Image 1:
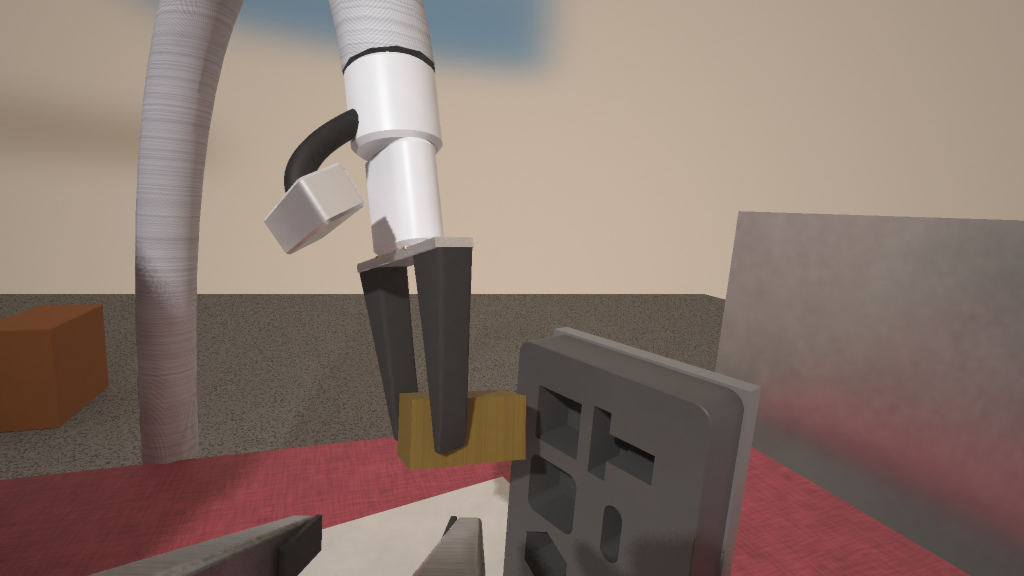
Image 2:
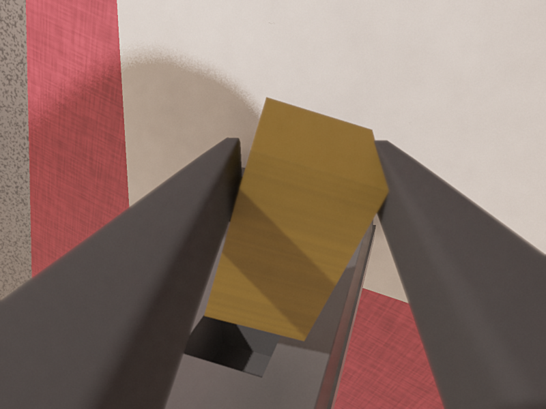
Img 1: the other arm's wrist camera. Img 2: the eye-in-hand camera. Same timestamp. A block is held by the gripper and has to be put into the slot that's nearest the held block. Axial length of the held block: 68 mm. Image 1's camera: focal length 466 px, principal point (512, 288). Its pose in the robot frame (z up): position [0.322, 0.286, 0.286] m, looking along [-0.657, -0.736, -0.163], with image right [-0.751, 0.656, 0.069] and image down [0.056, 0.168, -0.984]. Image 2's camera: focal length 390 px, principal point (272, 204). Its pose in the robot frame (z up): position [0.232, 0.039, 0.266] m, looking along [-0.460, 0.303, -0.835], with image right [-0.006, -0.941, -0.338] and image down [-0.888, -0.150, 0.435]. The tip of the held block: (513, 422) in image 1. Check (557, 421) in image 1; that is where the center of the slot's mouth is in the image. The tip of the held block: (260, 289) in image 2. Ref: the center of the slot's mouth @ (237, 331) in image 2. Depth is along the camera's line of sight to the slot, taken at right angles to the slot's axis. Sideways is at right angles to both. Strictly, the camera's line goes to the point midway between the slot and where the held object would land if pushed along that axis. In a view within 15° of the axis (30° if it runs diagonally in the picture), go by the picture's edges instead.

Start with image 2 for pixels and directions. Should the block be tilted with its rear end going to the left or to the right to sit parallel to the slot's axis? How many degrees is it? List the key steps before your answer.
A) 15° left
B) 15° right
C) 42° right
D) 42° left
Tip at (260, 289)
50 mm back along its center line: (300, 188)
If it were straight, that would be at (257, 170)
The difference has a component of 40.2 px to the right
At about 3.07 px/mm, that's 40.2 / 3.07 = 13.1 mm
Its rear end leans asin(13.1 / 50) = 15° that way, so its tip points to the left
Answer: A

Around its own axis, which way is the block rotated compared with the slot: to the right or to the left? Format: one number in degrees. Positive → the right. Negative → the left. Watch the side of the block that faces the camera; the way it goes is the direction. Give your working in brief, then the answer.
Across its tip, its midline runs from (215, 277) to (305, 301)
Matched to the slot, that would run from (219, 268) to (303, 310)
So it's rolled about 16° to the right
Answer: 16

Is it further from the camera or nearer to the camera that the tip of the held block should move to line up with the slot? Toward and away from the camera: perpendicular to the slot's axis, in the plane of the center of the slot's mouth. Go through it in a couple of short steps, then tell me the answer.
Image 2: tip at (260, 289), slot at (237, 331)
Image 1: tip at (513, 422), slot at (557, 421)
Let g be the gap along the axis, d the offset away from image 2's camera, and s the offset to the right in image 2
s ≈ 10.3 mm
In image 2 it looks 14.6 mm out along the axis: 0.71 g + 0.71 d - 0.03 s = 14.6
In image 1 it looks -8.3 mm across the axis (down is positive): 0.98 d - 0.18 s = -8.3
Solving: g = 27.6 mm, d = -6.6 mm
Answer: Further

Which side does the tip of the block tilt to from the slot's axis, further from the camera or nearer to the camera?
Further
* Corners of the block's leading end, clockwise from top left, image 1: (502, 389), (526, 395), (525, 459), (501, 446)
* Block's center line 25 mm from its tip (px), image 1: (475, 424)
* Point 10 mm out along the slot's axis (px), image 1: (546, 425)
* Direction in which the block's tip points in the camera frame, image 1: [0.91, 0.06, 0.40]
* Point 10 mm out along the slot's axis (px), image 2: (236, 313)
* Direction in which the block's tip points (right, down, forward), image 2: [-0.27, 0.77, 0.58]
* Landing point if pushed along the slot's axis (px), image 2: (262, 340)
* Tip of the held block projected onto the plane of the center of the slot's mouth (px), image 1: (544, 412)
